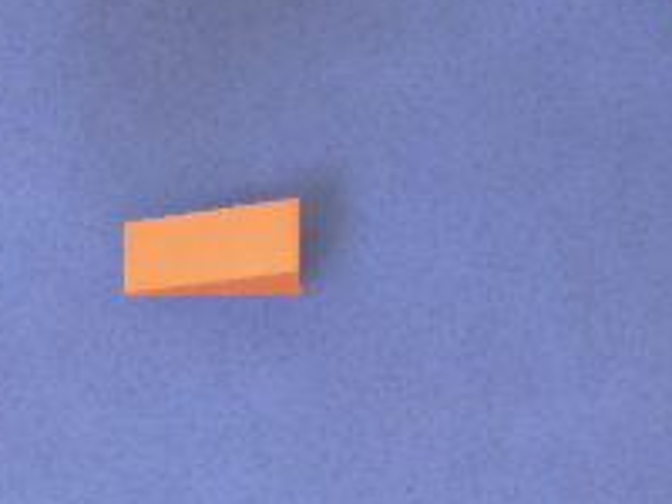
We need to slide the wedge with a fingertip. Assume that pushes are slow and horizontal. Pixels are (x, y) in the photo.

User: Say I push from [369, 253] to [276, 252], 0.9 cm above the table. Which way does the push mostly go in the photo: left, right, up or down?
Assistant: left

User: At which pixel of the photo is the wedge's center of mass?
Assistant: [234, 251]

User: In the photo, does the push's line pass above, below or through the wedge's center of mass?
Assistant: Through it

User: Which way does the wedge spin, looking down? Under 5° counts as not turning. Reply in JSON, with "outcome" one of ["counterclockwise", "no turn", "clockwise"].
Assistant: {"outcome": "no turn"}
